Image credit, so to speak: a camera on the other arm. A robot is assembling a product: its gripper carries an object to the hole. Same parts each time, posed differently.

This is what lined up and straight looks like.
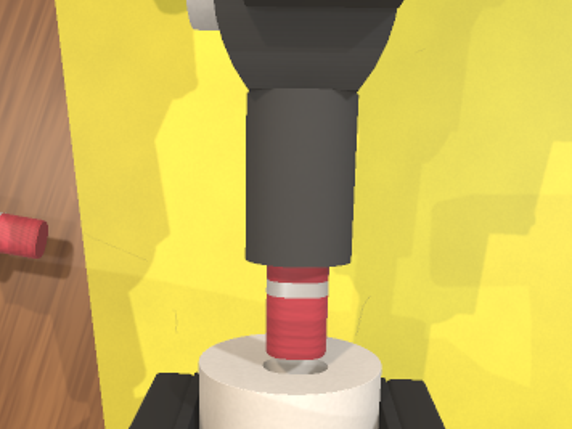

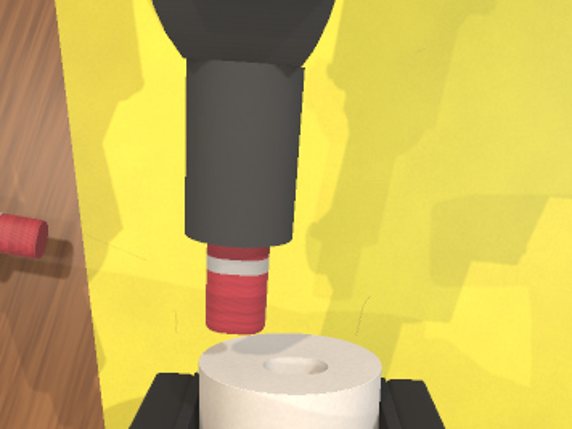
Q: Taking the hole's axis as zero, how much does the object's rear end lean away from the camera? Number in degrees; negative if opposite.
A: -7

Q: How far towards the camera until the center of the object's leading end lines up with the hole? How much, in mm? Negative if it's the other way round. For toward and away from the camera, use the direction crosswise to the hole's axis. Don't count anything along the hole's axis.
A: +1.9

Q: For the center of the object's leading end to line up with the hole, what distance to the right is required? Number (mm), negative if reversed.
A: +10.9

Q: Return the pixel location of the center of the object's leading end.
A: x=235, y=326

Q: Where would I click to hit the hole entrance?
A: x=295, y=365

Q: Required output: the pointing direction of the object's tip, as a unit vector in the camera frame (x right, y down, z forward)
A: [-0.06, 0.94, 0.34]

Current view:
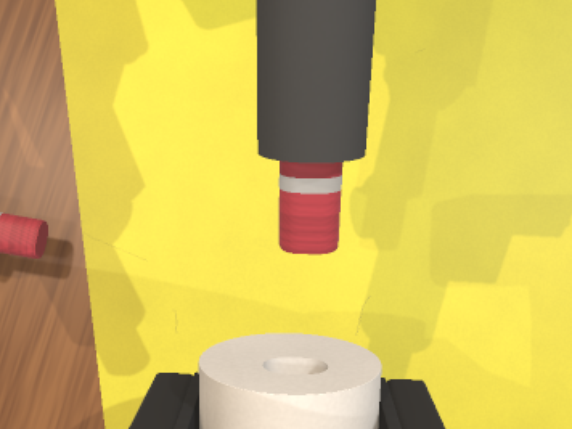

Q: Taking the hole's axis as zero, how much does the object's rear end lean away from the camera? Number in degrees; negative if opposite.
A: -12

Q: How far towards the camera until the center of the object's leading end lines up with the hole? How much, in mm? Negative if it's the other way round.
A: +5.7

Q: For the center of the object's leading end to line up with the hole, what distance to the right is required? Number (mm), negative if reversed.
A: -1.8

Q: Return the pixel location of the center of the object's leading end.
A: x=308, y=247

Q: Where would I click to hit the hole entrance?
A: x=295, y=365

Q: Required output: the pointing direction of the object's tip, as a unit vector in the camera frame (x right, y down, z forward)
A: [-0.01, 0.91, 0.41]

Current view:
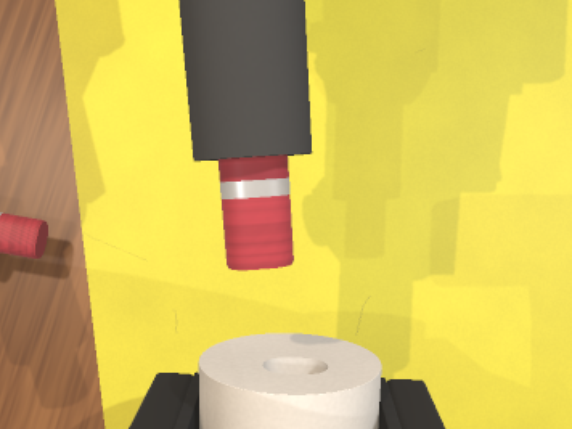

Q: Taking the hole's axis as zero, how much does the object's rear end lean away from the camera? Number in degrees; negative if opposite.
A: 0

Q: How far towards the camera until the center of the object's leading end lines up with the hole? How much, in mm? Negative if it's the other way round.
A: -7.1

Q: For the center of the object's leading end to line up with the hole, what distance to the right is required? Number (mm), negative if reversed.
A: +6.2

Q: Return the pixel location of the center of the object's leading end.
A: x=260, y=265

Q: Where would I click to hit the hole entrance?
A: x=295, y=365

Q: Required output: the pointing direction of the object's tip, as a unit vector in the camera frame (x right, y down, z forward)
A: [0.06, 0.98, 0.21]

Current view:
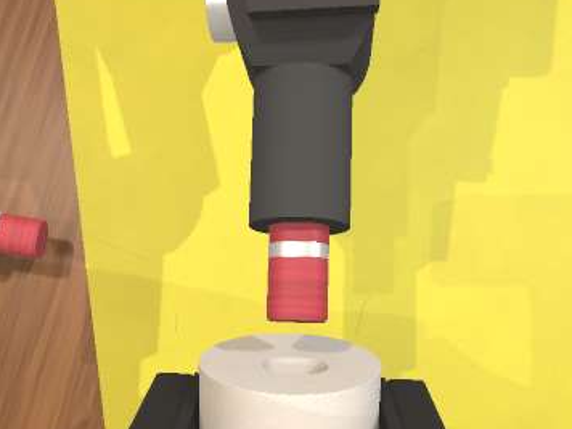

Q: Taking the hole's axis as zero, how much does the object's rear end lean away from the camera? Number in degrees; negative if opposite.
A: +19

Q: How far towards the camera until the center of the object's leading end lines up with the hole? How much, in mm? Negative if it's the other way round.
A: -0.2

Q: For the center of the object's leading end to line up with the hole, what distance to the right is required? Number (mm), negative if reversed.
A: 0.0

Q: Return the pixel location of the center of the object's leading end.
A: x=296, y=321

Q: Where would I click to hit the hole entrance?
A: x=295, y=365

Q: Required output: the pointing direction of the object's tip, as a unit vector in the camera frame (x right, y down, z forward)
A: [-0.03, 0.99, -0.12]
